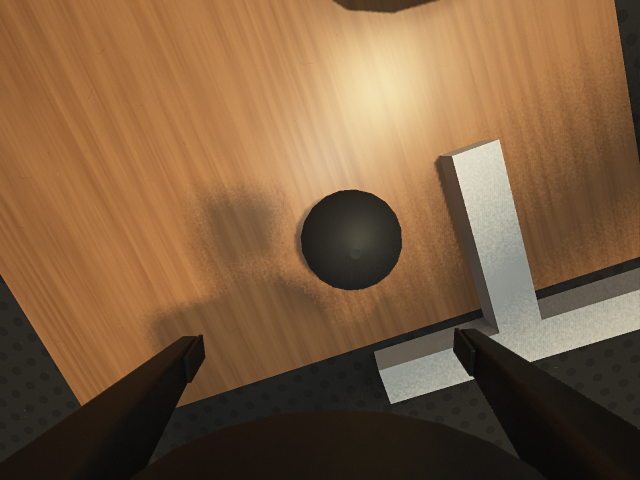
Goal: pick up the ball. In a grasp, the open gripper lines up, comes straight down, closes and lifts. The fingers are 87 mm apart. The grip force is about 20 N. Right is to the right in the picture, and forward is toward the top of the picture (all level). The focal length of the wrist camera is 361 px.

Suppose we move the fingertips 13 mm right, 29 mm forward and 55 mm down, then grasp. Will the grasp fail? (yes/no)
no

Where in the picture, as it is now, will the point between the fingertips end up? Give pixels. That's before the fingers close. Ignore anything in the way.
(353, 229)

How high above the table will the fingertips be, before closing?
28 mm

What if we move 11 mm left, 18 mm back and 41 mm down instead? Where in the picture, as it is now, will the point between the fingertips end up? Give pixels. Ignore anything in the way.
(303, 332)

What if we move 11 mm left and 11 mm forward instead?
(295, 313)
